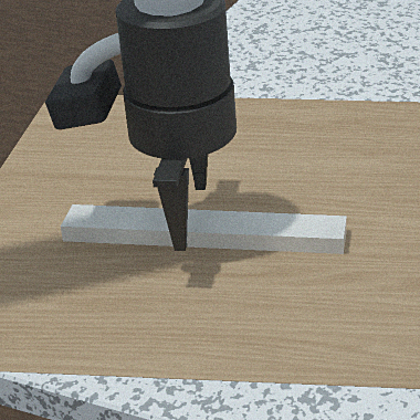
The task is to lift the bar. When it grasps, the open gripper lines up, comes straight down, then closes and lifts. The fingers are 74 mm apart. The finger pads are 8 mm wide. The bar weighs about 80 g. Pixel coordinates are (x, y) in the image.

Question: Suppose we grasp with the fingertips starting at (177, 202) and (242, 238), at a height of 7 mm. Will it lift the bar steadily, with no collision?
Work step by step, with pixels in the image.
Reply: Way in: a finger hits the bar at (246, 230).
Answer: No
